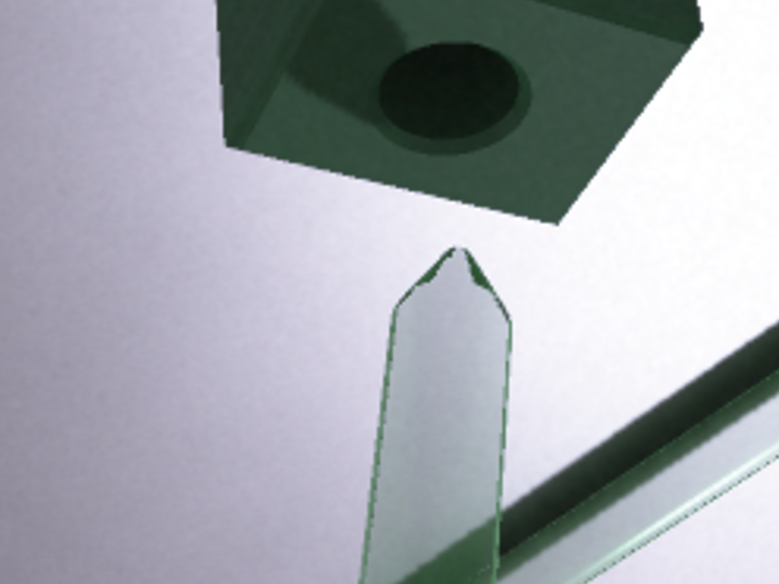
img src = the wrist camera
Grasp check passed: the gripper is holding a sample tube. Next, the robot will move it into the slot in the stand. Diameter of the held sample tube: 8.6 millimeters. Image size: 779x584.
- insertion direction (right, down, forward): [-0.13, -0.87, 0.48]
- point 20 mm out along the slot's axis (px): (478, 328)
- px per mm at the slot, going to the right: 14.1
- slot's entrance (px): (449, 100)
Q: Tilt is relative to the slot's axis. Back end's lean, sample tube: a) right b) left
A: b
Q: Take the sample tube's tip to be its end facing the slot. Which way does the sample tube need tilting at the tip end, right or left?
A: Left
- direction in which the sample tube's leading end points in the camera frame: [0.01, -0.74, 0.67]
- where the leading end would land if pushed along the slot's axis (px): (449, 182)
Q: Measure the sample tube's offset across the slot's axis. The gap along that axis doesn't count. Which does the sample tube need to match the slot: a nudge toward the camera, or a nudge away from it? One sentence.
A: It needs a nudge toward the camera.
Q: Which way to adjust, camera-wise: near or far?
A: Near.
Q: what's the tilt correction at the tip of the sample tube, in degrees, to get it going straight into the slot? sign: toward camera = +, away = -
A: +14°
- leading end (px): (458, 258)
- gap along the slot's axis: 7.1 mm
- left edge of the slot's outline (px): (379, 108)
